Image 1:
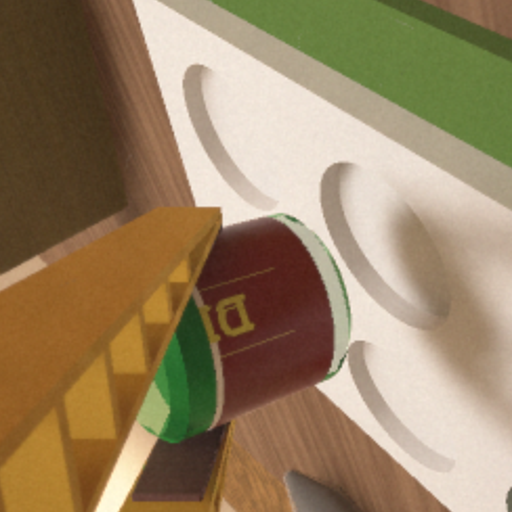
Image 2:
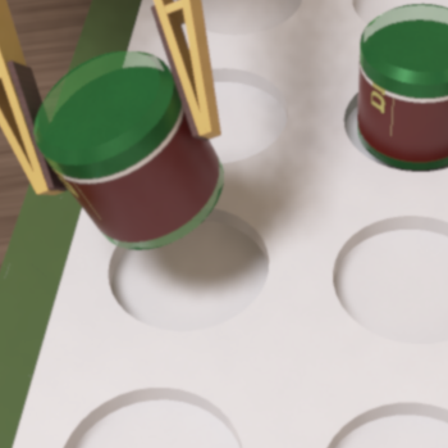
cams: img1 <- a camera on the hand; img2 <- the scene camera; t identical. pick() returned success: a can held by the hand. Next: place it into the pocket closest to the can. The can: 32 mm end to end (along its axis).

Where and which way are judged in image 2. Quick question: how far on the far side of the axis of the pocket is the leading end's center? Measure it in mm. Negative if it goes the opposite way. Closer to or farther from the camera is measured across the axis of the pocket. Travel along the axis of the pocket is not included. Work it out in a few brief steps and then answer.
Image 2: leading end at [162, 199], pocket at [188, 265]
Image 1: leading end at [306, 294], pocket at [381, 248]
Let g be the gap along the axis, d the offset away from image 2's camera, and s the offset to the right in image 2
s ≈ -3.3 mm
In image 2 it looks 15.1 mm out along the axis: 0.65 g + 0.76 d + 0.01 s = 15.1
In image 1 it looks 15.2 mm out along the axis: 0.9 g - 0.36 d + 0.25 s = 15.2
Solving: g = 19.2 mm, d = 3.5 mm
=> 3.5

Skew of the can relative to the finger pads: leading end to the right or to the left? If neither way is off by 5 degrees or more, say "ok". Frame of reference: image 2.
ok

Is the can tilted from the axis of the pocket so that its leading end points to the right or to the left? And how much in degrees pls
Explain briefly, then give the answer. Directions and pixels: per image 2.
Leading end at [162, 199]
30 mm back along its center line: [101, 104]
If it were straight, that would be at [144, 93]
The difference has a component of 44.6 px to the left
At about 5.15 px/mm, that's 44.6 / 5.15 = 8.7 mm
Its rear end leans asin(8.7 / 30) = 17° that way, so its leading end points to the right
=> 17 degrees right

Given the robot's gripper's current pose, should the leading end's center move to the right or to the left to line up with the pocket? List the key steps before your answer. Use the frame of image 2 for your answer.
Leading end at [162, 199], pocket at [188, 265]
Gap along the axis ≈ 19.3 mm
Pushed straight in, it lands at [172, 256]
Its miss has a component of 14.2 px to the left
Scale that way ≈ 4.36 px/mm
Offset = 14.2 / 4.36 = 3.3 mm
=> Right

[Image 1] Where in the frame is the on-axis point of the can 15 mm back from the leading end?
[229, 320]

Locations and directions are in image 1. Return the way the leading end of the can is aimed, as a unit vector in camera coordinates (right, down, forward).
[0.77, -0.23, 0.60]

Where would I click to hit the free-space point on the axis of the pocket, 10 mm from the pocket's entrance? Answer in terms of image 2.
[184, 236]

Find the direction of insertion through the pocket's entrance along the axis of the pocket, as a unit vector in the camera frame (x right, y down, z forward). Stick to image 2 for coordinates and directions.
[0.04, 0.65, 0.76]

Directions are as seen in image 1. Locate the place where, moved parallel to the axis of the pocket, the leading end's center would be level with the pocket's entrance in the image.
[388, 239]
